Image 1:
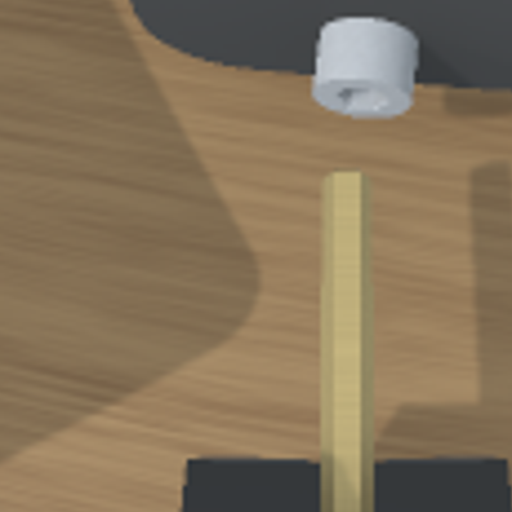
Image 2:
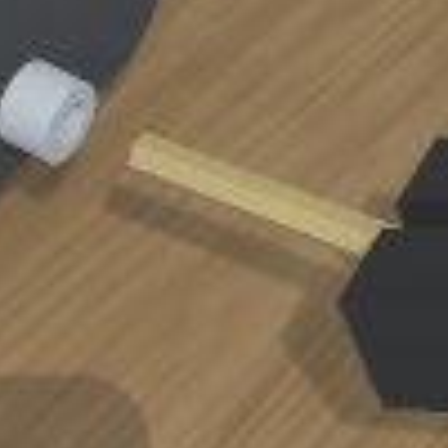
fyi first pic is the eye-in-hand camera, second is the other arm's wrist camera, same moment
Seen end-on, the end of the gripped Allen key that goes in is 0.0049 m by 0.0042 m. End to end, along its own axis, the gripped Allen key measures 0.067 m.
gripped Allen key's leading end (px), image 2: (135, 150)
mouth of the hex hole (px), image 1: (361, 98)
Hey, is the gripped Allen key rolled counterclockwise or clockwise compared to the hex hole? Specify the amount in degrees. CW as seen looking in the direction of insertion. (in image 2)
Hard to tell from this view: somewhere between 8 degrees clockwise and 21 degrees counterclockwise. A closer look or another angle would help.
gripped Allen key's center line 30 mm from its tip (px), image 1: (347, 473)
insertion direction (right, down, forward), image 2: [-0.81, -0.41, 0.41]
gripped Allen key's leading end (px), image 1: (347, 176)
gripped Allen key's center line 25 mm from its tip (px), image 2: (343, 230)
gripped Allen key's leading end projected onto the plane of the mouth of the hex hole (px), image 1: (357, 92)
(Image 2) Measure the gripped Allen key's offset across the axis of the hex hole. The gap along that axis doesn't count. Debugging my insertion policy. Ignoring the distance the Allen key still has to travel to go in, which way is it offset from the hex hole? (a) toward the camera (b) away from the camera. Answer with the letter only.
a
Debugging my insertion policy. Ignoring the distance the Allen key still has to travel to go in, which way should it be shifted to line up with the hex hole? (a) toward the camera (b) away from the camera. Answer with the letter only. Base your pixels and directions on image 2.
b
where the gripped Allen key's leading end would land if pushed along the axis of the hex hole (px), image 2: (68, 117)
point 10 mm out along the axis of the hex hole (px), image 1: (350, 189)
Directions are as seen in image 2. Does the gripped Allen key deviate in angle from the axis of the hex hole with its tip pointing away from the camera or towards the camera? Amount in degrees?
towards, 4 degrees
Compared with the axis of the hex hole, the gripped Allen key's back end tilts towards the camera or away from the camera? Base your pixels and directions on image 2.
away
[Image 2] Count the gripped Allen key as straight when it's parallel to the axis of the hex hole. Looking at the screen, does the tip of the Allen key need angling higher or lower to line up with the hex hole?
Higher
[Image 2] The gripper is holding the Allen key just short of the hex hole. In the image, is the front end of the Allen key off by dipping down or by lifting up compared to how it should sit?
down
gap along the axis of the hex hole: 9.2 mm
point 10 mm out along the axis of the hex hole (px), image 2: (143, 161)
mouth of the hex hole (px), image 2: (70, 124)
